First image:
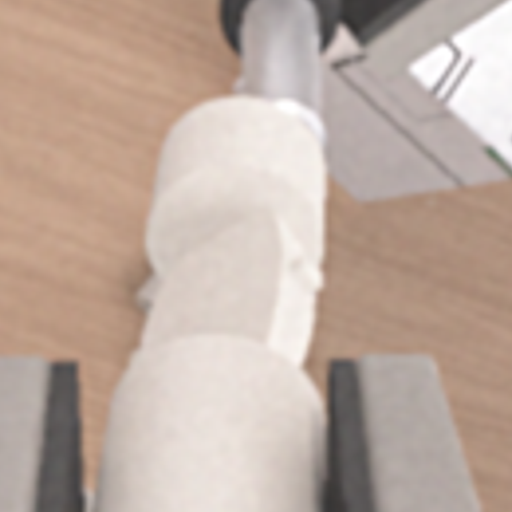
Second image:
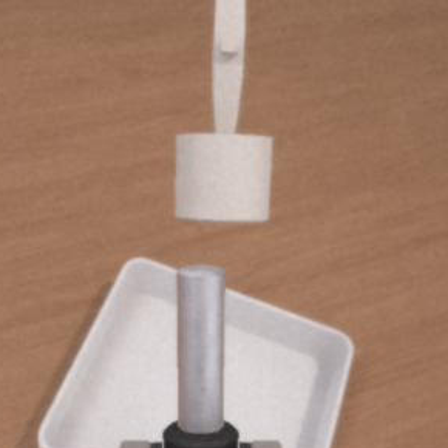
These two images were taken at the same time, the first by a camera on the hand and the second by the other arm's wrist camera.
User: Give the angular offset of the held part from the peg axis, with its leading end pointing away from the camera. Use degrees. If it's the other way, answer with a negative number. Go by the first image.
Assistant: 0

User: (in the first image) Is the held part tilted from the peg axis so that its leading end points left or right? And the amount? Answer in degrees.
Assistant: right, 2°

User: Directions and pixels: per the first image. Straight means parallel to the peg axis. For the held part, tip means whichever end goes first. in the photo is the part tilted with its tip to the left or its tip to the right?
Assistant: right

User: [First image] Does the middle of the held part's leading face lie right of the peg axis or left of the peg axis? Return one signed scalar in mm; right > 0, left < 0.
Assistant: -3

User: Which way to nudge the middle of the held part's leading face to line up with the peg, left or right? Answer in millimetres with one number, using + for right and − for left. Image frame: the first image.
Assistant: 3

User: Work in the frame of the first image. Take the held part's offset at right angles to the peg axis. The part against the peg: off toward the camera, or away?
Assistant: toward the camera

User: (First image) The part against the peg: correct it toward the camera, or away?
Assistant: away
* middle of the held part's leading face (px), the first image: [241, 169]
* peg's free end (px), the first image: [282, 142]
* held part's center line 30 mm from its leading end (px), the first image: [216, 427]
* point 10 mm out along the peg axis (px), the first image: [283, 212]
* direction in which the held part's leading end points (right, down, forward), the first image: [0.05, -0.50, 0.87]
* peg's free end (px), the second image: [200, 268]
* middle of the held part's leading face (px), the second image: [221, 219]
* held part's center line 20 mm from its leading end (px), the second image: [227, 46]
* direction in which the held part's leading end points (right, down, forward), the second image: [-0.03, 0.96, 0.27]
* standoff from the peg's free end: 6 mm
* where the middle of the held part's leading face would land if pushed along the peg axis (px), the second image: [221, 265]
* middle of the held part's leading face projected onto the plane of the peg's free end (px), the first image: [242, 129]

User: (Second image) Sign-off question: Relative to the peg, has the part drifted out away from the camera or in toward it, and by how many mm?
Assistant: Out away from the camera, 2 mm

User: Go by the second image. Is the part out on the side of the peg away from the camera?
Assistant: Yes
